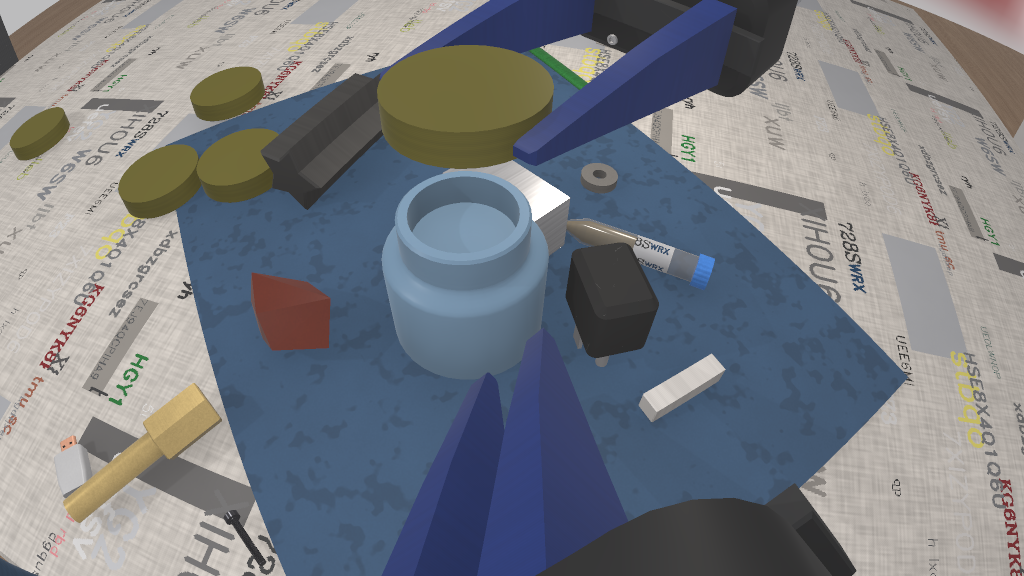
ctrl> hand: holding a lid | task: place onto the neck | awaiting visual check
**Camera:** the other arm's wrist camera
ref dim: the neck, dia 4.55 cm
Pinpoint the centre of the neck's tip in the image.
(463, 212)

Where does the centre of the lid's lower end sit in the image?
(466, 117)

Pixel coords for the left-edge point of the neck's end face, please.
(397, 215)

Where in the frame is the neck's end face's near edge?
(464, 260)

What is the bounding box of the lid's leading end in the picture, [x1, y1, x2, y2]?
[382, 76, 550, 169]

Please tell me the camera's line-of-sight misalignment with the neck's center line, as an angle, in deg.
47°

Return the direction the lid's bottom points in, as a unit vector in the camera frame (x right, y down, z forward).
[-0.03, 0.64, 0.77]

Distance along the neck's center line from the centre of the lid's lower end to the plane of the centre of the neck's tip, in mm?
33.3 mm

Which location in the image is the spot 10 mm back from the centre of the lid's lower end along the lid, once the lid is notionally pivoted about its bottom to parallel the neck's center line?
(465, 89)

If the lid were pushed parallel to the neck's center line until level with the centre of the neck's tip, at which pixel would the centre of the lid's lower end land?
(468, 200)

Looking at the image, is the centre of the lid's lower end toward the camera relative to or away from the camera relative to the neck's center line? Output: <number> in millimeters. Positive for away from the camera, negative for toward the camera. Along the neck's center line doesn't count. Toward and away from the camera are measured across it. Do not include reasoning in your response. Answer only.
5.7

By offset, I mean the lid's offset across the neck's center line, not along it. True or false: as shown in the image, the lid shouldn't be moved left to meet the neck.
False
